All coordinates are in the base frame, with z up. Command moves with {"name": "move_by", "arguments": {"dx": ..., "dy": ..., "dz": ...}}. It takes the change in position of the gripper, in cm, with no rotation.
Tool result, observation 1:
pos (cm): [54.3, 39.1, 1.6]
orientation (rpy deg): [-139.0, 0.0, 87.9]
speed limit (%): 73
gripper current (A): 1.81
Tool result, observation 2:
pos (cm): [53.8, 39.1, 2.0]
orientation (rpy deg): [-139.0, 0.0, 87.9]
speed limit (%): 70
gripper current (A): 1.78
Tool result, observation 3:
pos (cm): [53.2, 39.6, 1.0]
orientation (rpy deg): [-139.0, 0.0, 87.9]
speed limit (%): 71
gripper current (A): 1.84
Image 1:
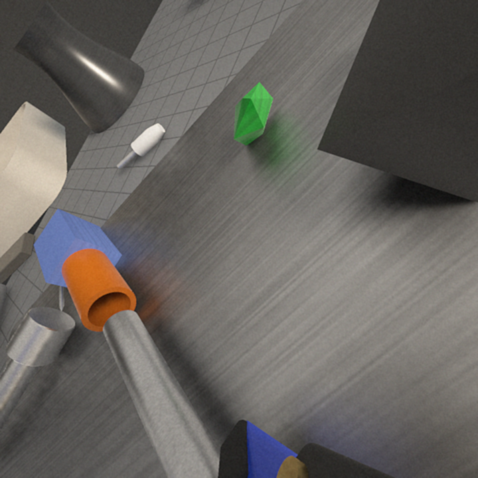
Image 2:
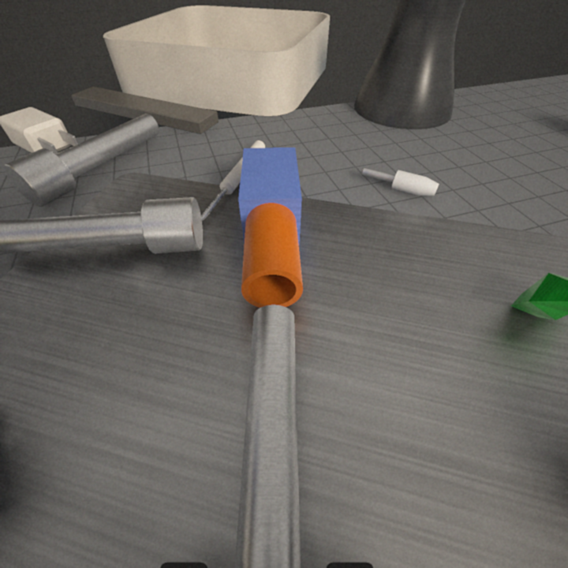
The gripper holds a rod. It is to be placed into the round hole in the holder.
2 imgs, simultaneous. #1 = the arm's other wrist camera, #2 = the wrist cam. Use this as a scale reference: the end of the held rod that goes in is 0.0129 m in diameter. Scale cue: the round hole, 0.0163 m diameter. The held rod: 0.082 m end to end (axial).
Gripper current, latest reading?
1.84 A

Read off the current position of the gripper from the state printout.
[53.2, 39.6, 1.0]

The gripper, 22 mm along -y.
{"name": "move_by", "arguments": {"dx": 0.0, "dy": -2.2, "dz": 0.0}}
